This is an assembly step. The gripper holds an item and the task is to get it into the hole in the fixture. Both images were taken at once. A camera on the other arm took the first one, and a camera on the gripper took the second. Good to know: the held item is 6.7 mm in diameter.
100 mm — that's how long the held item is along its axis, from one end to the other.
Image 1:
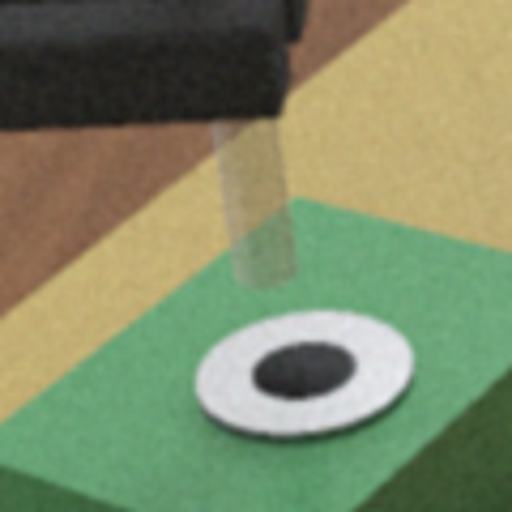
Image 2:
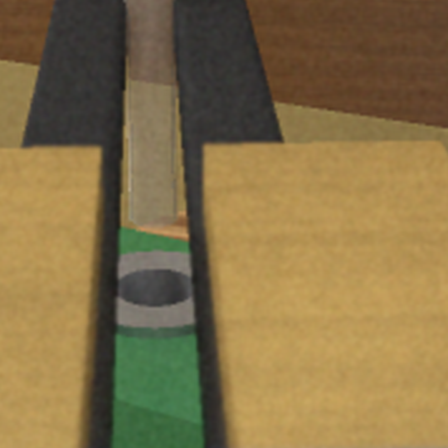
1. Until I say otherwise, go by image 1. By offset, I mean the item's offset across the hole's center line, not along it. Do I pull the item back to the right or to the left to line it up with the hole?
right
